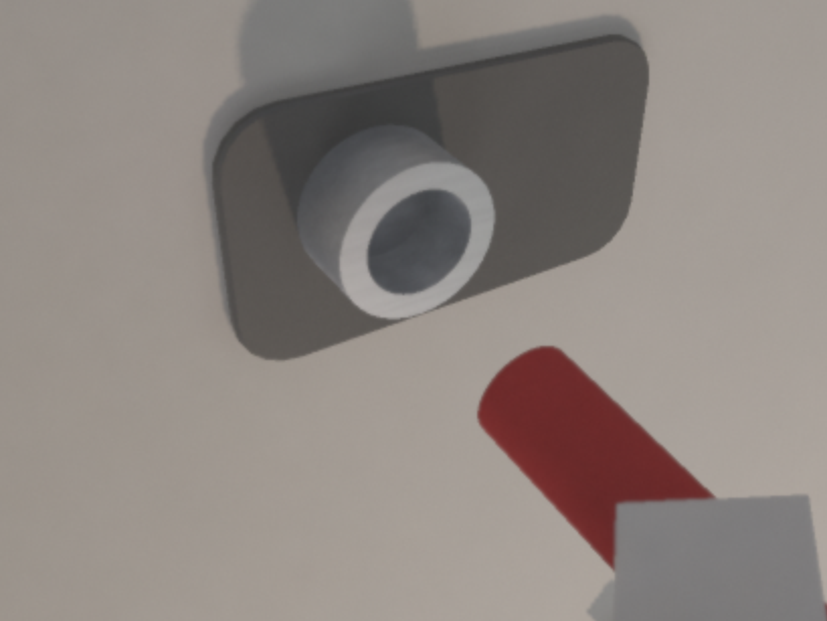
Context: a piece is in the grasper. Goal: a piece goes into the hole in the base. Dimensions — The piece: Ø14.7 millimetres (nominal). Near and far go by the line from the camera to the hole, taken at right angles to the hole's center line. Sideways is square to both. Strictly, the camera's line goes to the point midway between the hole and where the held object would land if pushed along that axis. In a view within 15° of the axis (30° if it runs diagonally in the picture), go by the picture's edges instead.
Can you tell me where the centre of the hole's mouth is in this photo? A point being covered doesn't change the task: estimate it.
(420, 243)

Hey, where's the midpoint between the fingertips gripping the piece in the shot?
(716, 571)

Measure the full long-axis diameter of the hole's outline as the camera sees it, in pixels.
120 px

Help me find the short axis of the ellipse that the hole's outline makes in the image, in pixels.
87 px

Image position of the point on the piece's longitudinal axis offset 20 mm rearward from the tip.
(619, 488)

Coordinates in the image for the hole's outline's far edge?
(450, 272)

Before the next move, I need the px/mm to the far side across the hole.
4.9

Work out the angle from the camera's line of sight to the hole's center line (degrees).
44 degrees

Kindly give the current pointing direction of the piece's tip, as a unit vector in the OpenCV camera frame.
[-0.64, -0.58, 0.50]

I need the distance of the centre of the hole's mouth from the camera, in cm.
15.7 cm

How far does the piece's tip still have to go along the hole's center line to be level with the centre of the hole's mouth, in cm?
3.07 cm

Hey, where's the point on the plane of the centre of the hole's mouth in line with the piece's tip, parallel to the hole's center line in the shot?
(403, 275)

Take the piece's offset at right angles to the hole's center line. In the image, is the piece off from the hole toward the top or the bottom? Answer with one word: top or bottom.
bottom

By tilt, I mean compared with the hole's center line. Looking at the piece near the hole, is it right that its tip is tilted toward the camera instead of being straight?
Yes

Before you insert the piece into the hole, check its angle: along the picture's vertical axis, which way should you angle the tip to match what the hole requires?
Down

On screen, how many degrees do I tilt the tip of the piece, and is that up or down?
2°, down

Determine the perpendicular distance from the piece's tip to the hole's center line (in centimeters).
0.56 cm
